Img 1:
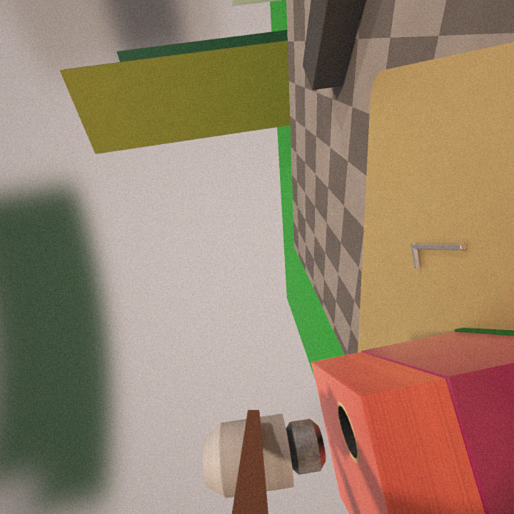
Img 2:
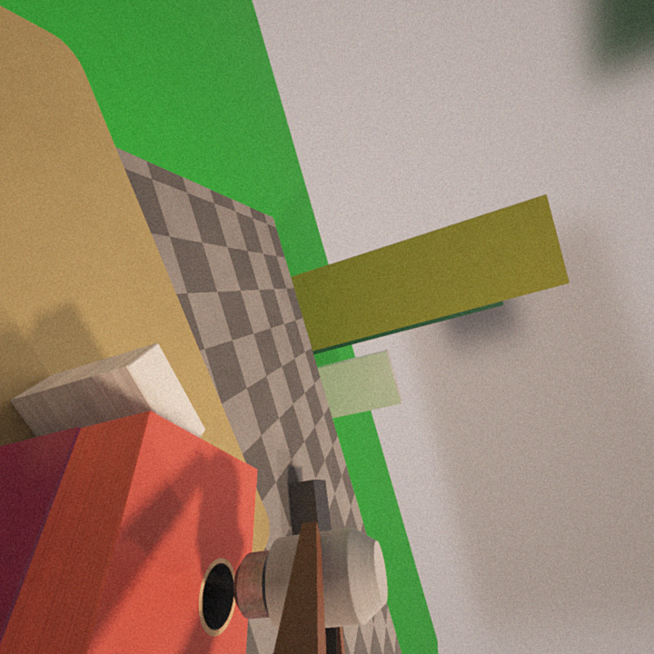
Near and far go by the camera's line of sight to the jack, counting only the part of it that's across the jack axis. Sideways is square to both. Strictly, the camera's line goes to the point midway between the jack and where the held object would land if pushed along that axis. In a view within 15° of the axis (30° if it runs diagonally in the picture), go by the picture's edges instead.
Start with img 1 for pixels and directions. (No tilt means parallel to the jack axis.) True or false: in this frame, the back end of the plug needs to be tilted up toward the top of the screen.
False
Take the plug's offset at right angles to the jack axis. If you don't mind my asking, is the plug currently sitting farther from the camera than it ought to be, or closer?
farther
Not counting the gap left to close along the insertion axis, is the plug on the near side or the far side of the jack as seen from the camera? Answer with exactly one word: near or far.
far
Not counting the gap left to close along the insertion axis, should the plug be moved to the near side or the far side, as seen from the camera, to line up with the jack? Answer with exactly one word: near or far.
near
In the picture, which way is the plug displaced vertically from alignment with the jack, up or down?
Down
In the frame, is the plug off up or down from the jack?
down
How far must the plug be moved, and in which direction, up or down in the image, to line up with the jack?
2.0 mm up
